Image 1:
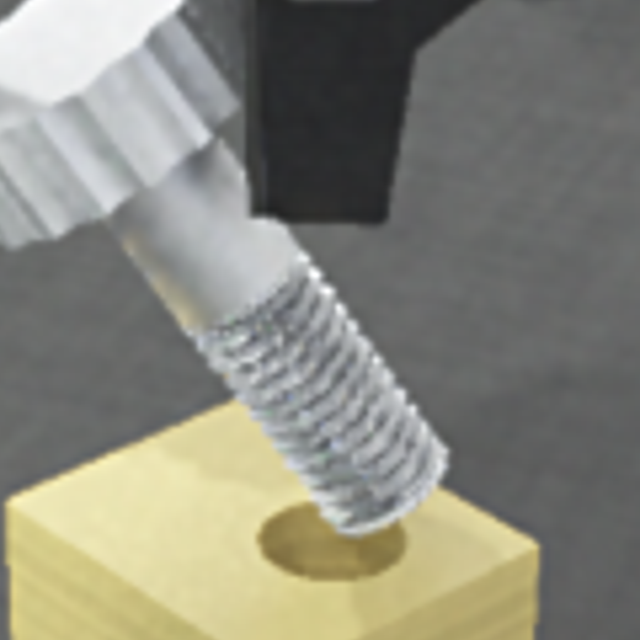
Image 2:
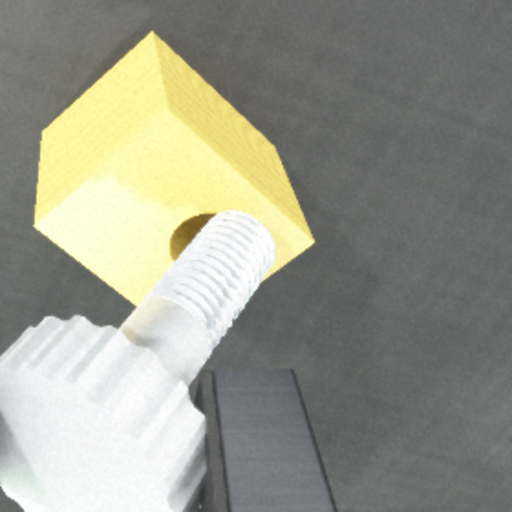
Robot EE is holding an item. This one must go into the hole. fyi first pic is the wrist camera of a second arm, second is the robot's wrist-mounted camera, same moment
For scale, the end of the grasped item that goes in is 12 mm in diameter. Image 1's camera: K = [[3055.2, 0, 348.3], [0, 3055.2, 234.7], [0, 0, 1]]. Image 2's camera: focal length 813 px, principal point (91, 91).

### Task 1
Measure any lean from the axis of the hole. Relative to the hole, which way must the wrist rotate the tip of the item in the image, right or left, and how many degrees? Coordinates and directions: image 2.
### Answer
Left, 32 degrees
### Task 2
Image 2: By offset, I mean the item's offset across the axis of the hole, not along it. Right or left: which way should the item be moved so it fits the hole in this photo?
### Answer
left
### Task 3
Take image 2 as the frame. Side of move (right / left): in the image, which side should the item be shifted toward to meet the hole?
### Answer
Left
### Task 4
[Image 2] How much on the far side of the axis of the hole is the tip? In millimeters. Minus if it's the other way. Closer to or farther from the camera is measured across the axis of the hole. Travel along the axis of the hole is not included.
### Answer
-1.8
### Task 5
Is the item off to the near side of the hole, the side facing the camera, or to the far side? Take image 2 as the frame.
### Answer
near
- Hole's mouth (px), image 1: (332, 539)
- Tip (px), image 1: (390, 490)
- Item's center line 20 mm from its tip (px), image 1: (263, 316)
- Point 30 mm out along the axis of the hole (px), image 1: (338, 226)
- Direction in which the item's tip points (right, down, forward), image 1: [0.54, 0.75, 0.38]
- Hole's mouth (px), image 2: (208, 245)
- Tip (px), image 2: (242, 241)
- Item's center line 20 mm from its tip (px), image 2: (184, 315)
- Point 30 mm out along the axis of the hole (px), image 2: (239, 385)
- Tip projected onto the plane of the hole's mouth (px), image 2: (238, 229)
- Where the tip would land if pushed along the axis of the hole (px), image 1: (389, 521)
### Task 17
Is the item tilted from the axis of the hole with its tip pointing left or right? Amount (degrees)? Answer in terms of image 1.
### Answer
Right, 33°
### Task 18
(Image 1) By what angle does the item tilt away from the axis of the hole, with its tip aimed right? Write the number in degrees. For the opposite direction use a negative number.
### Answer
33
